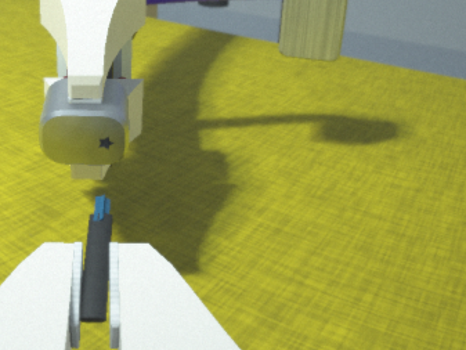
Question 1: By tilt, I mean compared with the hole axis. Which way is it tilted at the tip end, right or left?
right

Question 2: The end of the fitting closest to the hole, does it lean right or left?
It leans right.

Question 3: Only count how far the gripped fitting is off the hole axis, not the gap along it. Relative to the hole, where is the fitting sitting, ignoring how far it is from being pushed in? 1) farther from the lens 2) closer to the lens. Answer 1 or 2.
1
